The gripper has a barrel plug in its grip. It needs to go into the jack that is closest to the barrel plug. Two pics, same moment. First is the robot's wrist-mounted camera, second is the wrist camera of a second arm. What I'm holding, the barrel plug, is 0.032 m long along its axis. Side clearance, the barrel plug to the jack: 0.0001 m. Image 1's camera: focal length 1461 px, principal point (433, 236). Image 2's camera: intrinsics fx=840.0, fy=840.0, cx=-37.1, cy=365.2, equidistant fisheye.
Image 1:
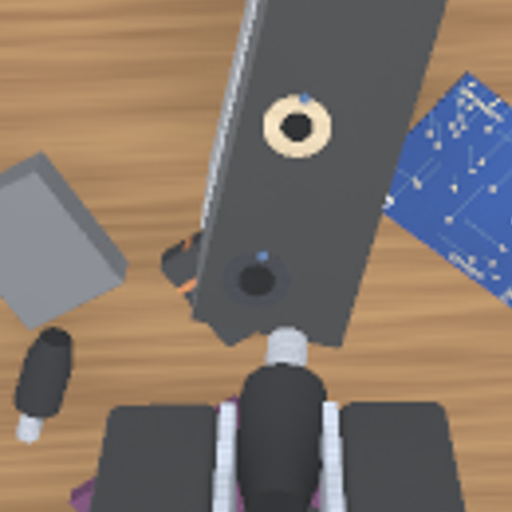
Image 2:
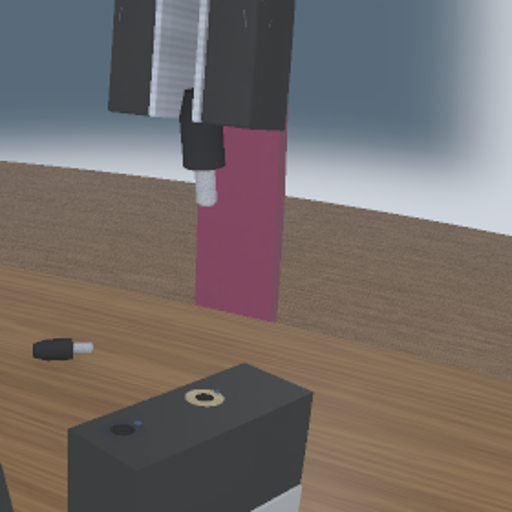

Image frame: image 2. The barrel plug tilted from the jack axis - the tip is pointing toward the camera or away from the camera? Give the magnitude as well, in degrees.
5° away

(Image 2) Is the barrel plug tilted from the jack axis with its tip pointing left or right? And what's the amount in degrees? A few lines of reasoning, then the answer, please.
Tip at (206, 204)
20 mm back along its center line: (201, 132)
If it were straight, that would be at (208, 131)
The difference has a component of 6.2 px left
At about 3.75 px/mm, that's 6.2 / 3.75 = 1.7 mm
Its back end leans asin(1.7 / 20) = 5° that way, so its tip points right
Final answer: 5° right

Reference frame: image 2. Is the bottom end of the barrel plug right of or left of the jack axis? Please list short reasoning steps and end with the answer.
Tip at (206, 204), jack at (204, 397)
Gap along the axis ≈ 58.9 mm
Pushed straight in, it lands at (197, 401)
Its miss has a component of 6.5 px left
Scale that way ≈ 3.34 px/mm
Offset = 6.5 / 3.34 = 1.9 mm
Final answer: left

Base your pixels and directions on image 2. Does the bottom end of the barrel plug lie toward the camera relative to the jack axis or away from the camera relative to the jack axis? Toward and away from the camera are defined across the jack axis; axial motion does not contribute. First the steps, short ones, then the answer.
Image 2: tip at (206, 204), jack at (204, 397)
Image 1: tip at (287, 338), jack at (297, 127)
Let g be the gap along the axis, d the offset away from image 2's camera, and s the offset to the right in image 2
s ≈ -2.0 mm
In image 2 it looks 52.0 mm out along the axis: 0.9 g + 0.43 d = 52.0
In image 1 it looks 29.6 mm out along the axis: 0.45 g - 0.76 d - 0.46 s = 29.6
Solving: g = 59.1 mm, d = -2.7 mm
Final answer: toward
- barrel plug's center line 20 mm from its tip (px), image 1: (280, 442)
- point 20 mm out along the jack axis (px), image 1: (295, 183)
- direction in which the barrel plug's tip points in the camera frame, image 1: [-0.03, -0.62, 0.79]
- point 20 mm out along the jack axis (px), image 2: (208, 335)
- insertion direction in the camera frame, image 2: [0.06, 0.92, 0.40]
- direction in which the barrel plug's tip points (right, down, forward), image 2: [0.16, 0.88, 0.45]
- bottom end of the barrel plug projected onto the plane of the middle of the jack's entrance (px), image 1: (294, 143)

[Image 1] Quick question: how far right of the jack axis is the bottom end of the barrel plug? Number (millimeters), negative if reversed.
-0.3

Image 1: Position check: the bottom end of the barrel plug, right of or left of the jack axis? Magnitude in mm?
0.3 mm left
